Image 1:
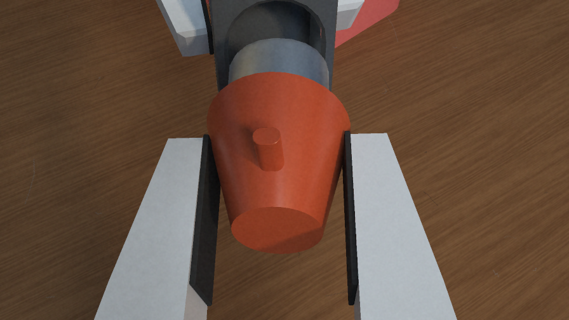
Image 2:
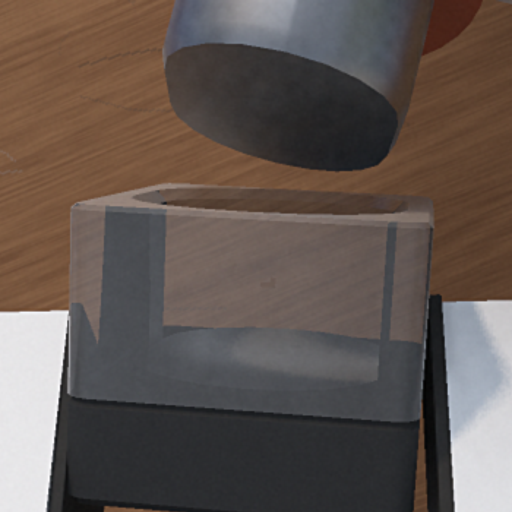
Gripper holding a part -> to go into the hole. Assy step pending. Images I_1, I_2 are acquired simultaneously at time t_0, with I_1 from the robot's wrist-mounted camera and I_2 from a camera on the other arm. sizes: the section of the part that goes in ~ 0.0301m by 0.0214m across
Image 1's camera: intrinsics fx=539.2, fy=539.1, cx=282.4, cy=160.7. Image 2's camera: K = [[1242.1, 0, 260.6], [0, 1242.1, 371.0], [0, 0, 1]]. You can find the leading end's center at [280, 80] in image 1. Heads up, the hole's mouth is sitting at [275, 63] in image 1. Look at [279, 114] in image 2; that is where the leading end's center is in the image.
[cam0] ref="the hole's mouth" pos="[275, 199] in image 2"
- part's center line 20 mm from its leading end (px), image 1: [278, 159]
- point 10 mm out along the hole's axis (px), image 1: [282, 87]
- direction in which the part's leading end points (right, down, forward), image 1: [0.01, -0.88, 0.47]
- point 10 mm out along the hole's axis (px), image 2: [280, 84]
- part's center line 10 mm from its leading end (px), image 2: [306, 9]
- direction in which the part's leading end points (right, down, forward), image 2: [-0.24, 0.96, -0.13]
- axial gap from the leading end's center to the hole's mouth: 7.4 mm
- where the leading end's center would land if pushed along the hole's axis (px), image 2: [275, 199]
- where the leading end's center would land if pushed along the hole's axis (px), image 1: [275, 63]

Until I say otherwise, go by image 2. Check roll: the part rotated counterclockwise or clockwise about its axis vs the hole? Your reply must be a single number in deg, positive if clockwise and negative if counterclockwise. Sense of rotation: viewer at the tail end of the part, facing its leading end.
-5

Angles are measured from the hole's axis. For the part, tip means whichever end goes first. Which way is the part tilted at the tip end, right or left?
Left

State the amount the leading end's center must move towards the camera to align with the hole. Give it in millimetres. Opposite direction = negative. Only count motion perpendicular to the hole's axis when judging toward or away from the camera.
-0.1

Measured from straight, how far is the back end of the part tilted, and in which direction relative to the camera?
19°, away from the camera

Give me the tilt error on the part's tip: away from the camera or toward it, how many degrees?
Toward the camera, 19°

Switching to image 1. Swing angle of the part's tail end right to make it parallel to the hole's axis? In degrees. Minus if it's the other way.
13

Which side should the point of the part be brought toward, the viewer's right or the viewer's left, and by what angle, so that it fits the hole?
The viewer's left, 13°
